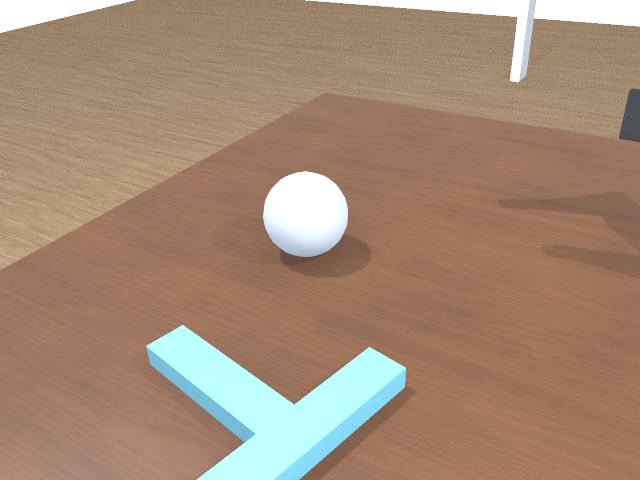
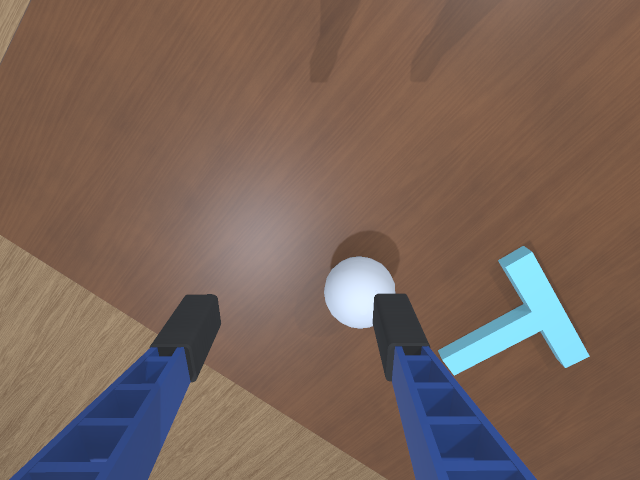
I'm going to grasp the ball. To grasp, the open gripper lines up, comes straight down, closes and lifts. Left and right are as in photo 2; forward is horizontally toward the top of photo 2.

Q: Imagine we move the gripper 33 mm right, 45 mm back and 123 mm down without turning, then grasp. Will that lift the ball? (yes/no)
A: no

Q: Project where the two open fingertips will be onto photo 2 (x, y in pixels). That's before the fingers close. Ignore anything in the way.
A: [323, 265] and [391, 265]

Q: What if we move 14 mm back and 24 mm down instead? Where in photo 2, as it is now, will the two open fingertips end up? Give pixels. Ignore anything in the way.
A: [240, 305] and [361, 304]

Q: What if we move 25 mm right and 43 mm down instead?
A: [307, 253] and [418, 252]
